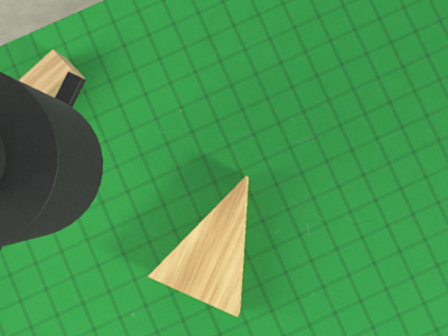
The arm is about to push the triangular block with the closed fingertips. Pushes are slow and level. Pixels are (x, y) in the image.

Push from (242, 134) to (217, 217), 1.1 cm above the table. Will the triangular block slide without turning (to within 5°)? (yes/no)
no
